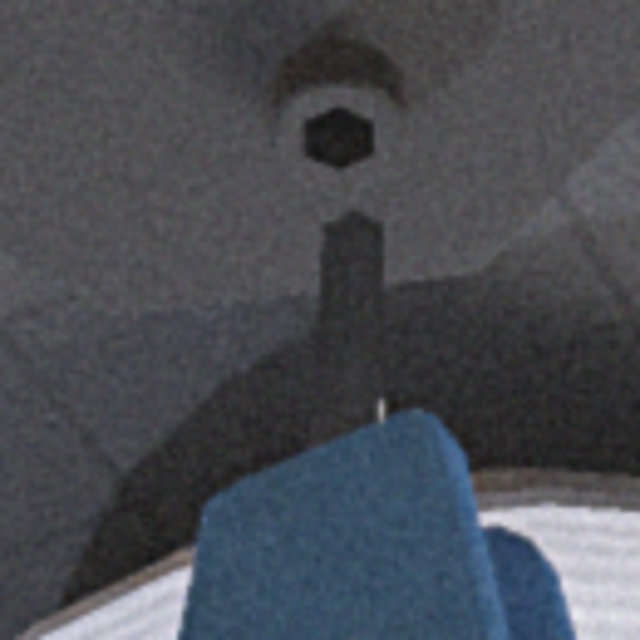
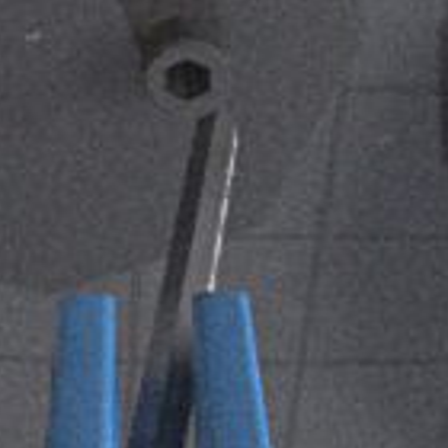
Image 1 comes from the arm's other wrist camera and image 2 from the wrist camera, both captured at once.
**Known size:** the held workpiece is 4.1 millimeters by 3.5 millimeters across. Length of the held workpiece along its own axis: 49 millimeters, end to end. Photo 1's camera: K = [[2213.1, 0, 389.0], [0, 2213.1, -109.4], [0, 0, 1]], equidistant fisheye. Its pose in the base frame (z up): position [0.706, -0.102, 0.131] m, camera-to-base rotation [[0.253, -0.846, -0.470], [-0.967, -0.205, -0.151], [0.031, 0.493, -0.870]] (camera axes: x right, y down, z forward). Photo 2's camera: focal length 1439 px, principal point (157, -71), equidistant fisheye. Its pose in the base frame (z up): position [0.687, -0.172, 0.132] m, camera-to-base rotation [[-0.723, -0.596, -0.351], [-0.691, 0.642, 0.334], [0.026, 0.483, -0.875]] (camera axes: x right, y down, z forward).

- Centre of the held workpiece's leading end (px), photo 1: (354, 238)
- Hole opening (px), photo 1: (338, 138)
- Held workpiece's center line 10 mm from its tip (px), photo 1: (350, 328)
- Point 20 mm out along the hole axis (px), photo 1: (343, 362)
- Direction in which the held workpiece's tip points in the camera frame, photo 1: [0.00, -0.34, 0.94]
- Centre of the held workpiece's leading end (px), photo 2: (217, 128)
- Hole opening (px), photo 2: (187, 80)
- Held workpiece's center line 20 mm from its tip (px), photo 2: (190, 272)
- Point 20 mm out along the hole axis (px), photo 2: (198, 223)
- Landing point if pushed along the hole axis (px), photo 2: (212, 83)
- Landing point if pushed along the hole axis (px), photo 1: (352, 168)
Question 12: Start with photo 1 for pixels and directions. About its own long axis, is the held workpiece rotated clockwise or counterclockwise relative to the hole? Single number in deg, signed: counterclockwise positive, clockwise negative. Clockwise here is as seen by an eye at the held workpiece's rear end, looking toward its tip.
0
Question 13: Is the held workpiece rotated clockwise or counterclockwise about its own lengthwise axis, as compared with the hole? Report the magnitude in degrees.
0°
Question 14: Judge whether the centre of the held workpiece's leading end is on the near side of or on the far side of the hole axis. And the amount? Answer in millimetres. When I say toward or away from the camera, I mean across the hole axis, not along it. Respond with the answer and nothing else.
Far side, 2.2 mm
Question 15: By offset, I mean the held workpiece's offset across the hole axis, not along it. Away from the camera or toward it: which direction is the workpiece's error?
Away from the camera.
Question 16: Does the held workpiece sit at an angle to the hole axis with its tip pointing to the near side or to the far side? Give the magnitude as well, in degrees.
Far side, 10°
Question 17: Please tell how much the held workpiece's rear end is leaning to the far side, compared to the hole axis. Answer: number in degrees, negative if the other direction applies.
-10
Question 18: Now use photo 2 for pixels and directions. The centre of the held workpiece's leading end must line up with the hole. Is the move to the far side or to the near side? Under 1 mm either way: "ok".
ok
